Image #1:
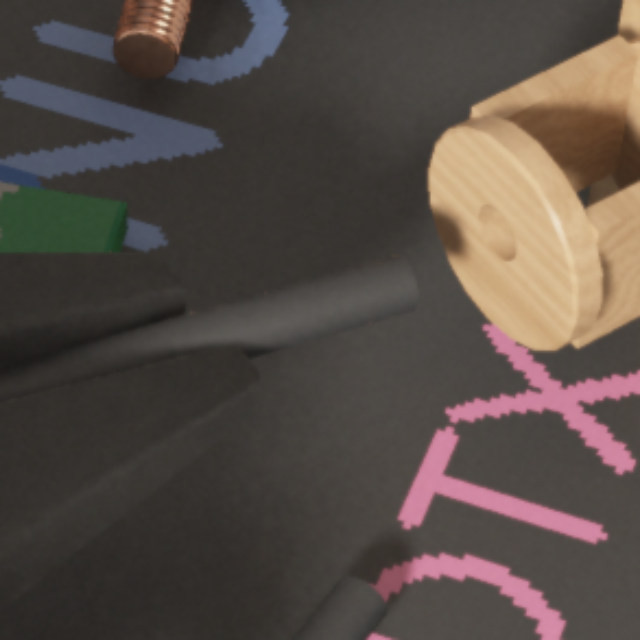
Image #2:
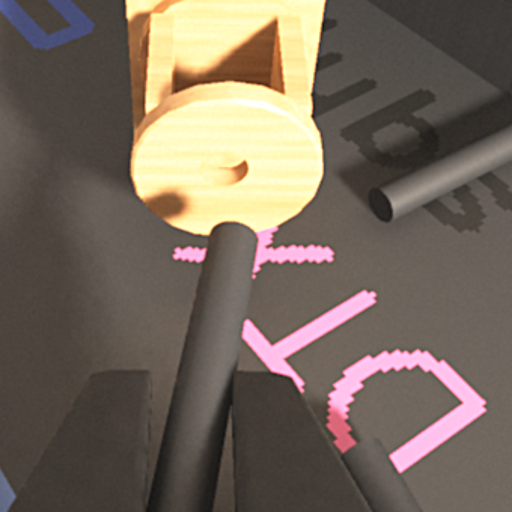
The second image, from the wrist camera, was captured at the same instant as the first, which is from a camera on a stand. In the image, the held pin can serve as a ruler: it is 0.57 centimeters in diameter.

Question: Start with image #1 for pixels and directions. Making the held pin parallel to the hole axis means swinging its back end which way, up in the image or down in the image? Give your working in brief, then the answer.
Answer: Tip at (404, 283)
30 mm back along its center line: (114, 366)
If it were straight, that would be at (139, 417)
The difference has a component of 56.8 px up in the image
At about 10.73 px/mm, that's 56.8 / 10.73 = 5.3 mm
Its back end leans asin(5.3 / 30) = 10° that way, so its tip points down in the image
Answer: down
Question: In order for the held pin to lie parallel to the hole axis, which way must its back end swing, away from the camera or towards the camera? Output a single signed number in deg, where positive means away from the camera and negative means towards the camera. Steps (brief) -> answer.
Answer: If it were straight, the held pin would be seen about 65° from end-on
It's seen about 68° from end-on
Its back end leans 68 - 65 = 3° away from the camera, so its tip points towards the camera
Answer: -3
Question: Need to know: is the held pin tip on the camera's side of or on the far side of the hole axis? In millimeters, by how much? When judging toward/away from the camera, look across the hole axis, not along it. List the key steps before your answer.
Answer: Image #1: tip at (404, 283), hole at (497, 232)
Image #2: tip at (233, 238), hole at (224, 169)
Let g be the gap along the axis, d the offset away from image #1's camera, and s the offset downward in image #1
s ≈ 0.3 mm
In image #1 it looks 10.0 mm out along the axis: 0.89 g + 0.45 d = 10.0
In image #2 it looks 0.9 mm across the axis (right is positive): -0.6 d + 0.8 s = 0.9
Solving: g = 11.8 mm, d = -1.1 mm
Answer: 1.1 mm to the camera's side
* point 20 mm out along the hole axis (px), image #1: (328, 318)
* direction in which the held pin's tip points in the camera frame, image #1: [0.93, -0.27, 0.24]
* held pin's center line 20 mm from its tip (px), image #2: (204, 384)
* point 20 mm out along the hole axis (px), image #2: (227, 301)
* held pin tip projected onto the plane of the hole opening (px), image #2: (231, 164)
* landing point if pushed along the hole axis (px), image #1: (503, 233)
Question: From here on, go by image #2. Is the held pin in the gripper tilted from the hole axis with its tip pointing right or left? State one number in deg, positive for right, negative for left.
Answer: +10
